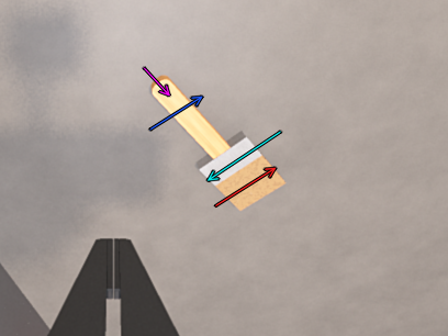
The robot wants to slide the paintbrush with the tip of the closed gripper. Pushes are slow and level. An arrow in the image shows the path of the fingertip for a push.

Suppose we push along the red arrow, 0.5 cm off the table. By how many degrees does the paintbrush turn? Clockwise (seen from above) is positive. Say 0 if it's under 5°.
-34
